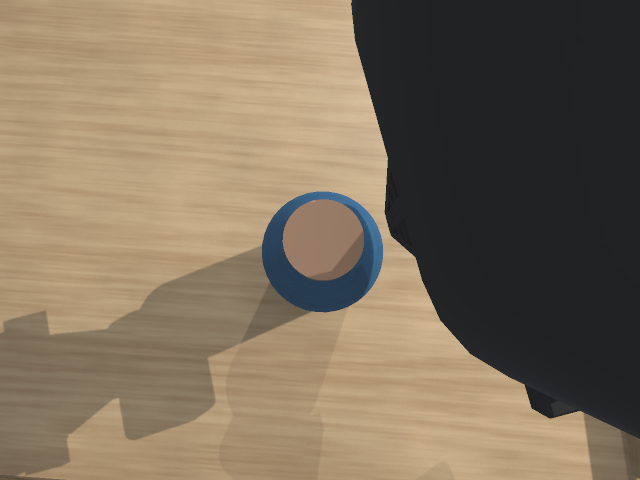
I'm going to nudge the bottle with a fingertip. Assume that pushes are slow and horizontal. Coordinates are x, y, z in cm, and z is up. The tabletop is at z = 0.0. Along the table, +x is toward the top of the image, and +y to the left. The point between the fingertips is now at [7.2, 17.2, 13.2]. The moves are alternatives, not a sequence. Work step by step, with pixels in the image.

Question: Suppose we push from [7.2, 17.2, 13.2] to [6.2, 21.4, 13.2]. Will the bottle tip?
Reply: Center of mass: [322, 257]
Path: [409, 218] to [295, 246]
The push is 13.2 cm up, and the edge of the base is 2.7 cm past the center of mass.
Tipping takes table friction over about 0.2, and most tables have more.
Answer: Yes.

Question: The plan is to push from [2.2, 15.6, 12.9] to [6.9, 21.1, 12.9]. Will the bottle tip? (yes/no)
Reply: Center of mass: [322, 257]
Path: [456, 357] to [303, 227]
The push is 12.9 cm up, and the edge of the base is 2.7 cm past the center of mass.
Tipping takes table friction over about 0.2, and most tables have more.
Answer: yes
